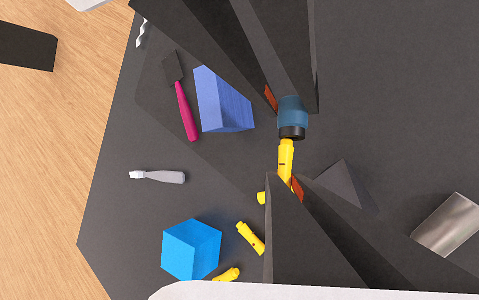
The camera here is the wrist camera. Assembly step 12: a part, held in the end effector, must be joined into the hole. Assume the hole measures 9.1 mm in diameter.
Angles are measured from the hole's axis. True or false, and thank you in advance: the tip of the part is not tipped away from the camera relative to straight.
False
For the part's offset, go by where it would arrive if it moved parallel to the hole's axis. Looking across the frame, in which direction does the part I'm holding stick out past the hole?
To the left.
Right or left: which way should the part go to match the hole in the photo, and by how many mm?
Right, 3.4 mm
